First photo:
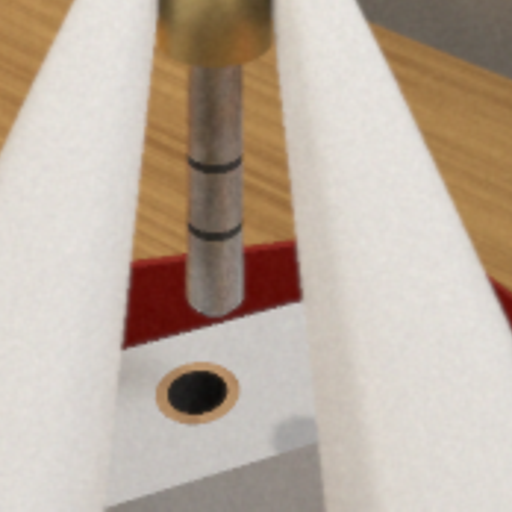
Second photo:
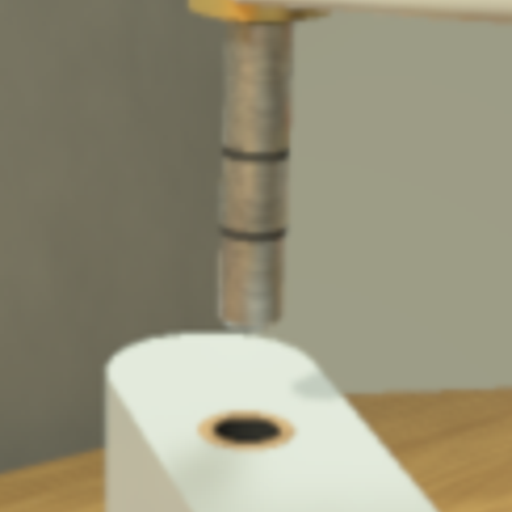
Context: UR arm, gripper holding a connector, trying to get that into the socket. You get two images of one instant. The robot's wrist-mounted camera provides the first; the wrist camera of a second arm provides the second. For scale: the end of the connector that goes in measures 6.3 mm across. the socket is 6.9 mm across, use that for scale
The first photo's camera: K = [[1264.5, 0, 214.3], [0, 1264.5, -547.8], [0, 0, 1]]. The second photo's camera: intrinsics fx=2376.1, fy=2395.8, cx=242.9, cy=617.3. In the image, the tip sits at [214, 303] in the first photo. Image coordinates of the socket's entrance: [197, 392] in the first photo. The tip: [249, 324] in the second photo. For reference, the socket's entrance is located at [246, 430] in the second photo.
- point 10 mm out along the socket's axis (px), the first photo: [191, 304]
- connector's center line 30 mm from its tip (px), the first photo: [214, 39]
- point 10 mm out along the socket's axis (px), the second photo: [249, 333]
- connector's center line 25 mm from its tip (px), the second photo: [259, 63]
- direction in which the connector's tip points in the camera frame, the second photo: [-0.03, 0.91, 0.41]
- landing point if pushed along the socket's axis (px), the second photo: [247, 419]
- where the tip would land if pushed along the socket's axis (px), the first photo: [220, 391]
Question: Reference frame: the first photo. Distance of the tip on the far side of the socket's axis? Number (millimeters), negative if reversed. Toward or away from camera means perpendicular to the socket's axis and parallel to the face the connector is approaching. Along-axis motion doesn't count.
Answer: 0
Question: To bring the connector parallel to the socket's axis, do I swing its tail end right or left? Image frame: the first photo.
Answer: left
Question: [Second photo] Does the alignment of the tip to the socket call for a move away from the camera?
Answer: no
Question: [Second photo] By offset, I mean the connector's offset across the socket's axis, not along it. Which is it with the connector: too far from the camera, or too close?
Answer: Too far from the camera, 3 mm.
